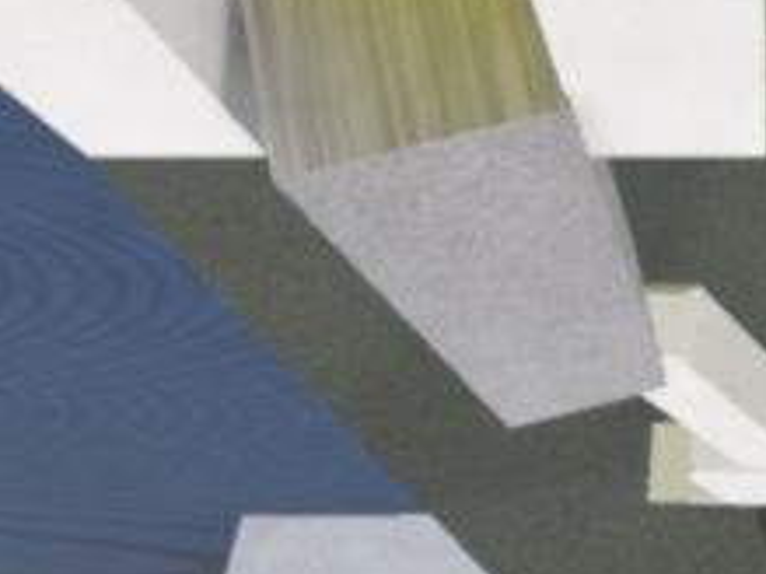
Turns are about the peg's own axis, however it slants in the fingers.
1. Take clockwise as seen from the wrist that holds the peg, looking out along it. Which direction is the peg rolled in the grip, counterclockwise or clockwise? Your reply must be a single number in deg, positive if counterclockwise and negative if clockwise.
15
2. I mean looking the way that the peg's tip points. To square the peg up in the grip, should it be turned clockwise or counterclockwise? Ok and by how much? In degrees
15° clockwise
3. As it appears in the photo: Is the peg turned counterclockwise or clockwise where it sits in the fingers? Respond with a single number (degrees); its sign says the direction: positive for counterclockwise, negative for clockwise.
15
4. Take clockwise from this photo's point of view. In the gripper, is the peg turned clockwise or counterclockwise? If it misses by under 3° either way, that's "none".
Counterclockwise
